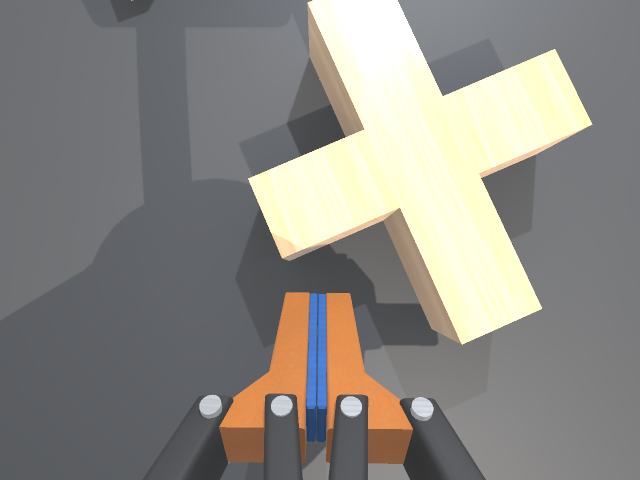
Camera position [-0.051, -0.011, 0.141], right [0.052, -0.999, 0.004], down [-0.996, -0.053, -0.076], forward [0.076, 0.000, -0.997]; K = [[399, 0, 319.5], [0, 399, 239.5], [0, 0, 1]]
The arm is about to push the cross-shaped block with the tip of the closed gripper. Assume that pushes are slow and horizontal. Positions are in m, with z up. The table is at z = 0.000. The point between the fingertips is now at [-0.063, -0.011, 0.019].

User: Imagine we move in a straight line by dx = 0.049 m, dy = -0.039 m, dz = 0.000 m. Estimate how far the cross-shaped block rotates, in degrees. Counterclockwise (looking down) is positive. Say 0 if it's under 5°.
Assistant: 19

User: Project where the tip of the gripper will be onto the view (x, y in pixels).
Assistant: [451, 160]
